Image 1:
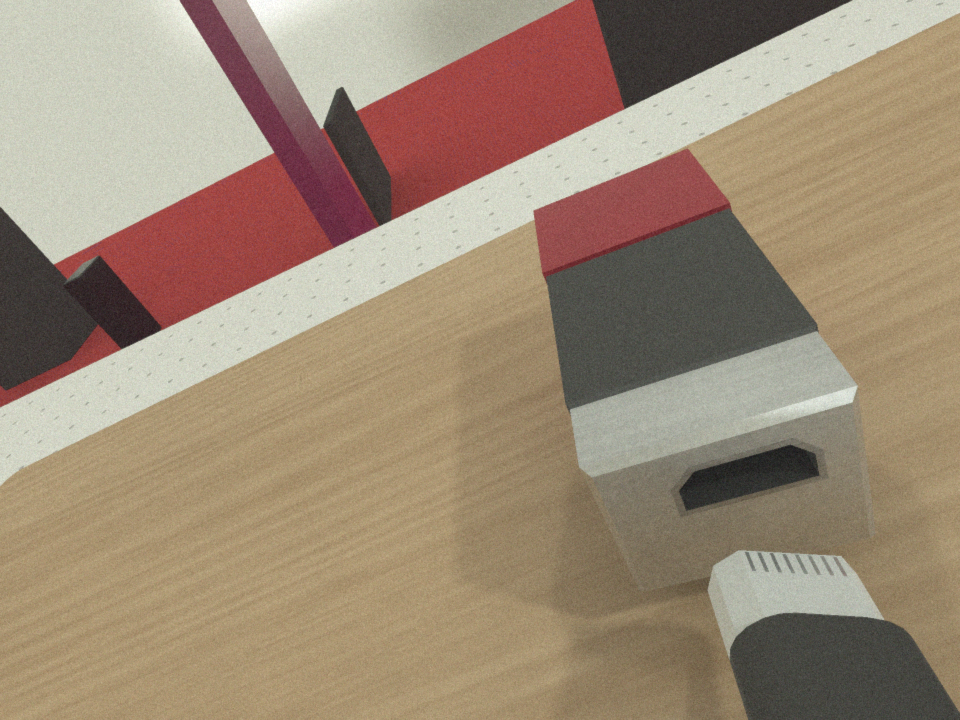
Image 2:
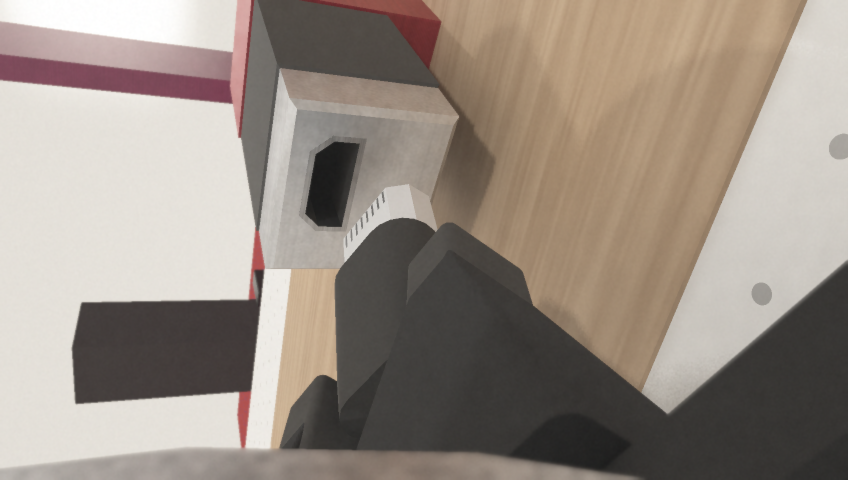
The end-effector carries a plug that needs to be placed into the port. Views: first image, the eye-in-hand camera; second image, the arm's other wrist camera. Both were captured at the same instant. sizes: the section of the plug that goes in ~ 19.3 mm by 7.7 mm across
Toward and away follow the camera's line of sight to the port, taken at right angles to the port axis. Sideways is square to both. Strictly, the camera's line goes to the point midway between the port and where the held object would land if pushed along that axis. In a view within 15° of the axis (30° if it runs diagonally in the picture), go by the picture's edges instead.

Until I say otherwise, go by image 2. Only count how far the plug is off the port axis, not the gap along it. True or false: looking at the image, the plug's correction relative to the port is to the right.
False
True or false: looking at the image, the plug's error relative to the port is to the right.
True
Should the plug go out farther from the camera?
No
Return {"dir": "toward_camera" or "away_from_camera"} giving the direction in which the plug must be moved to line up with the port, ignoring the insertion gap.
{"dir": "toward_camera"}
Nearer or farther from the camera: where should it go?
nearer
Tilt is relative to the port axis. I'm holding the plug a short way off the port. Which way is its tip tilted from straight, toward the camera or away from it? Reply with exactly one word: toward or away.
away
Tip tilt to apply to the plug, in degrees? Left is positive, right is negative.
+9°
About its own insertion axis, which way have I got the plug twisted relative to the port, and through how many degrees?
Clockwise, through 24 degrees.
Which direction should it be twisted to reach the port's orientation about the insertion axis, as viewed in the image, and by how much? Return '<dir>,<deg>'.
counterclockwise,24
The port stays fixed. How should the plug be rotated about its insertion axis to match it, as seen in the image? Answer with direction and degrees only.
counterclockwise 24 degrees
